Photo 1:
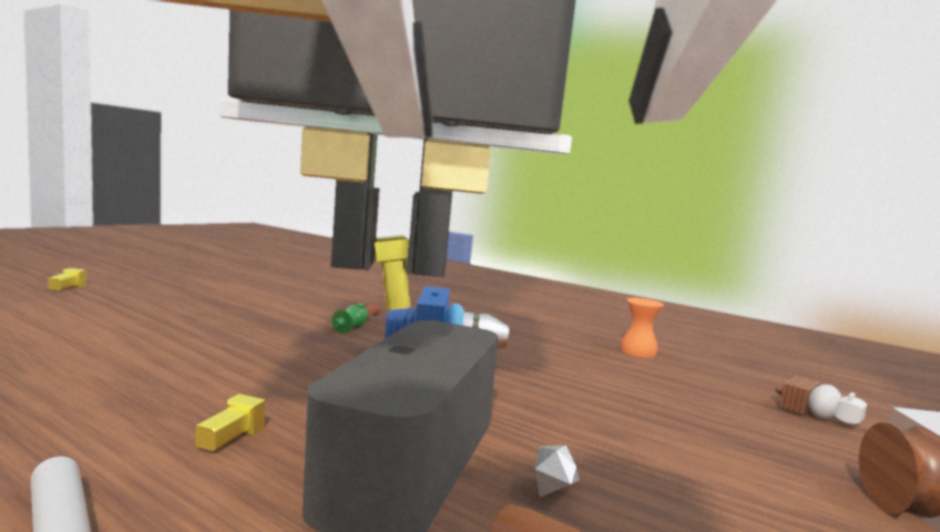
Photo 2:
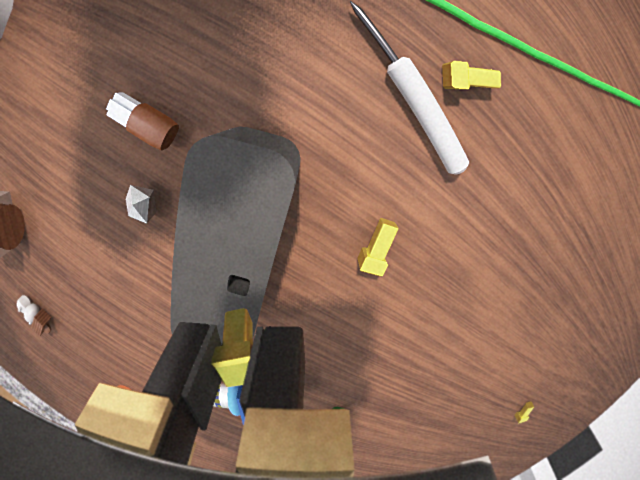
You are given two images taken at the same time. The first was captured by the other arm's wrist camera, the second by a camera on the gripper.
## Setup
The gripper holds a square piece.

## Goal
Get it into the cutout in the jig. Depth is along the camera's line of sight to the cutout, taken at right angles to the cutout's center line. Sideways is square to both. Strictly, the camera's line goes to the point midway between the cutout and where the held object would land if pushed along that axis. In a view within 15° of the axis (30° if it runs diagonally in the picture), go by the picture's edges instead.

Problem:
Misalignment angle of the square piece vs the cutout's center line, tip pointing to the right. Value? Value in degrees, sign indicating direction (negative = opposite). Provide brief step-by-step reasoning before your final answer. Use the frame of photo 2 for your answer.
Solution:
Tip at [238, 318]
20 mm back along its center line: [237, 360]
If it were straight, that would be at [226, 359]
The difference has a component of 10.9 px to the right
At about 3.25 px/mm, that's 10.9 / 3.25 = 3.4 mm
Its back end leans asin(3.4 / 20) = 10° that way, so its tip points to the left
Answer: -10
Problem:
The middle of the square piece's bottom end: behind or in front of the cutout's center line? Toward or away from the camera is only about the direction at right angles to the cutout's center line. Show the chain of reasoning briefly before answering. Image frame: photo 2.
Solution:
Photo 2: tip at [238, 318], cutout at [238, 285]
Photo 1: tip at [398, 307], cutout at [401, 350]
Let g be the gap along the axis, d the offset away from photo 2's camera, and s the offset to the right in photo 2
s ≈ 4.2 mm
In photo 2 it looks 11.0 mm out along the axis: 0.6 g + 0.8 d - 0.02 s = 11.0
In photo 1 it looks 15.6 mm out along the axis: 0.95 g + 0.28 d + 0.14 s = 15.6
Solving: g = 15.0 mm, d = 2.6 mm
Answer: behind
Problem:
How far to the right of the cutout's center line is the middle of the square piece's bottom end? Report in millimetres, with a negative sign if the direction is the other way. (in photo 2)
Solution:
+4.2
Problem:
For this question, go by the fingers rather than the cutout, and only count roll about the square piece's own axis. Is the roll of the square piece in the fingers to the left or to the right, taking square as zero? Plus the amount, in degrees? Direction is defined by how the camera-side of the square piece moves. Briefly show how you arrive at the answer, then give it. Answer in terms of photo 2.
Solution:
Across its tip, its midline runs from [227, 320] to [249, 315]
Square in the fingers, that would run from [227, 319] to [250, 317]
So it's rolled about 9° to the left
Answer: 9° left
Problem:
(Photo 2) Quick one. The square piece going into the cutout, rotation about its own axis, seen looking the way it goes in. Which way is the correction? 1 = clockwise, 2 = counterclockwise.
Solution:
1
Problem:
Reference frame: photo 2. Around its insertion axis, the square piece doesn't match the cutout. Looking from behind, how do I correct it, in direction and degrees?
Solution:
Clockwise by 27°
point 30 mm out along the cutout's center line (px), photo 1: [407, 269]
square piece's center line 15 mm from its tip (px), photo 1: [393, 267]
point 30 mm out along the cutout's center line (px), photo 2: [219, 338]
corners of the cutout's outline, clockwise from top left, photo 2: [229, 273], [250, 279], [247, 297], [226, 291]
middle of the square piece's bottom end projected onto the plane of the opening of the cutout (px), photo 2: [246, 294]
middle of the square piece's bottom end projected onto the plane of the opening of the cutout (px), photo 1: [395, 346]
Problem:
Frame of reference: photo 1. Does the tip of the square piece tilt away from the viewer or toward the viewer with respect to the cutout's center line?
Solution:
toward
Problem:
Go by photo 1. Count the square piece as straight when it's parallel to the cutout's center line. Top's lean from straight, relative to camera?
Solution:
2° away from the camera.
